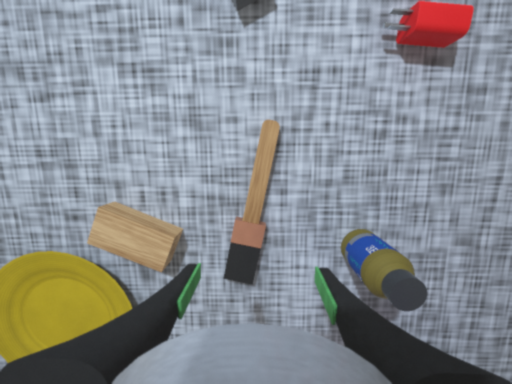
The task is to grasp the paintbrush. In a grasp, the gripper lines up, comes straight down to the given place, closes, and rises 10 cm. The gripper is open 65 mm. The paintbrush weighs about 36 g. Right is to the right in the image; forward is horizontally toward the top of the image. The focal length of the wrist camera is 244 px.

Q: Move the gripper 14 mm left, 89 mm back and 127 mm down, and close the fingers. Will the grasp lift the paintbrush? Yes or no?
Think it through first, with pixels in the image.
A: Open fingertips: (218, 289) and (274, 290)
Their height above the table: 9 mm
Way in: clear.
Between the pads: nothing. They close 4 mm to the side of it.
Answer: No

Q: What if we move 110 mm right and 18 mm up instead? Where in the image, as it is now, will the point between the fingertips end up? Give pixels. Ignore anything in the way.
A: (481, 292)

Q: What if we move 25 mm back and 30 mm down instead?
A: (258, 283)

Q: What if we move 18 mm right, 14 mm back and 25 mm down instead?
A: (284, 274)

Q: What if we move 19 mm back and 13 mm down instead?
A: (257, 289)
